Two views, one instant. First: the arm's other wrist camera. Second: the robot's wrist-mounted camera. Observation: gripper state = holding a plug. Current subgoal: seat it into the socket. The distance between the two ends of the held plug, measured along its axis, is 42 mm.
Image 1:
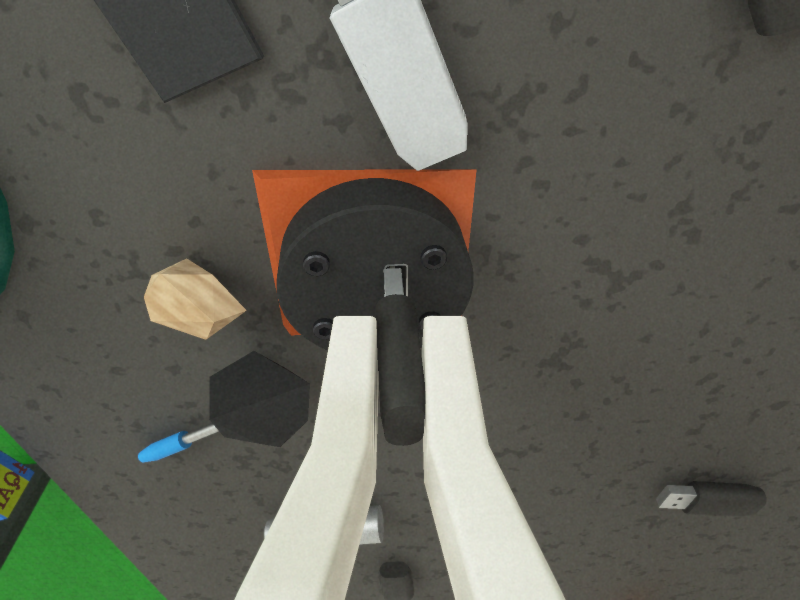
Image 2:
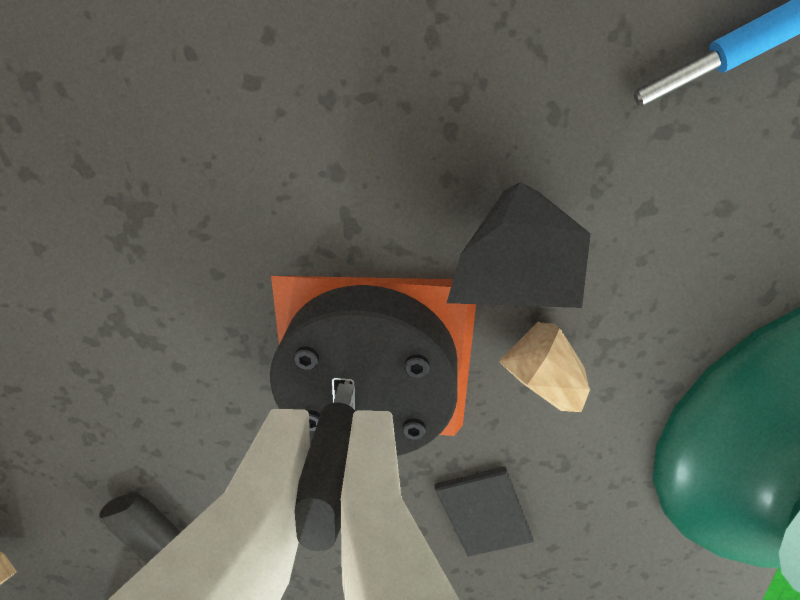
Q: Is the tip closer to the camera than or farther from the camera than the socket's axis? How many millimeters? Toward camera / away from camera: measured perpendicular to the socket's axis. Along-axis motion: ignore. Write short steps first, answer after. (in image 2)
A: Image 2: tip at (347, 401), socket at (343, 397)
Image 1: tip at (392, 284), socket at (396, 284)
Let g be the gap along the axis, d the offset away from image 2's camera, and s the offset to the right in image 2
s ≈ 1.2 mm
In image 2 it looks 0.7 mm out along the axis: 0.67 g + 0.74 d = 0.7
In image 1 it looks -0.1 mm out along the axis: 0.63 g - 0.73 d - 0.25 s = -0.1
Solving: g = 0.7 mm, d = 0.3 mm
Answer: farther, 0.3 mm
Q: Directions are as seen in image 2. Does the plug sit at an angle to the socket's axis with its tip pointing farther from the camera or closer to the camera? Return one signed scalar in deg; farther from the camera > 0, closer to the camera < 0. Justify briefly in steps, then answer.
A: If it were straight, the plug would be seen about 43° from end-on
It's seen about 38° from end-on
Its back end leans 43 - 38 = 5° closer to the camera, so its tip points farther from the camera
Answer: 5
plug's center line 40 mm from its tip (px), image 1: (403, 416)
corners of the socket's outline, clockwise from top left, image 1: (386, 266), (406, 265), (406, 302), (387, 303)
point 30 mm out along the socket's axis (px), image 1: (407, 369)
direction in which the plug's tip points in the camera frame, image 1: [-0.07, -0.71, 0.70]
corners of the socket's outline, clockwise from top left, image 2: (333, 379), (352, 380), (353, 415), (335, 414)
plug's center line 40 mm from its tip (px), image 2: (317, 516)
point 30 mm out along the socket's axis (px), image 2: (320, 483)
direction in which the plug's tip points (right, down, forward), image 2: [0.07, -0.43, 0.90]
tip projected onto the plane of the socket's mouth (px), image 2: (347, 399)
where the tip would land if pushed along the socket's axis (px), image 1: (392, 283)
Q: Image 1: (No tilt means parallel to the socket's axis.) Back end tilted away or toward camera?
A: away
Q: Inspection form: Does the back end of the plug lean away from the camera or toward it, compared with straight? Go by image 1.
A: The back end leans 5° away from the camera.
